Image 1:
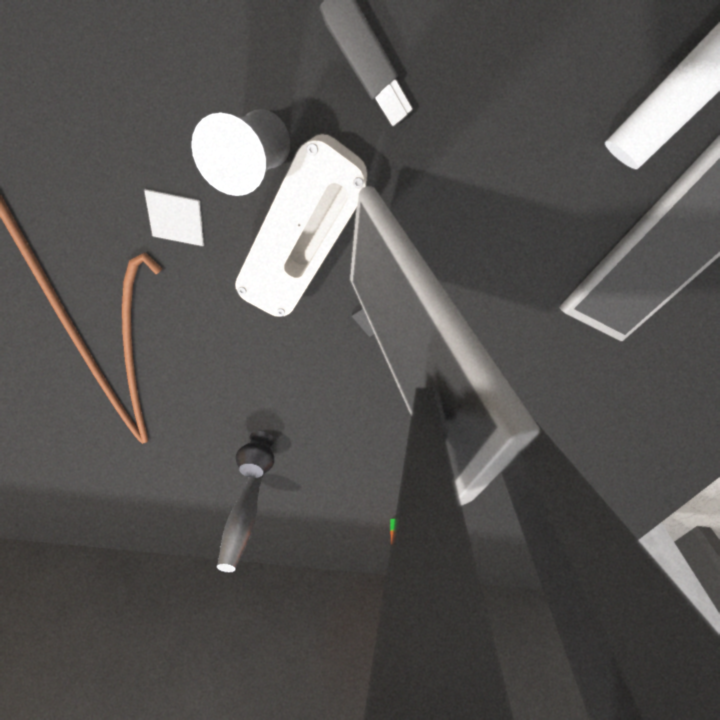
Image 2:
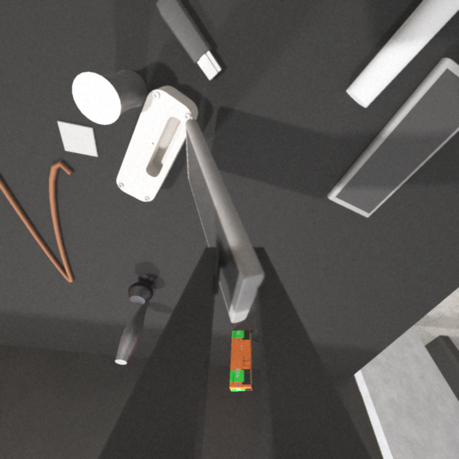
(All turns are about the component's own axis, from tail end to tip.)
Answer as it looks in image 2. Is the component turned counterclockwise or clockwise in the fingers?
clockwise
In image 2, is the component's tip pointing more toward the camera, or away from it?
away
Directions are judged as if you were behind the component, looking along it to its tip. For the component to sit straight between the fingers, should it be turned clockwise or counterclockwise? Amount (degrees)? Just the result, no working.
counterclockwise, 7°
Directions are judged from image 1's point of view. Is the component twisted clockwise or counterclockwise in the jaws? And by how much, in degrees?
clockwise, 7°
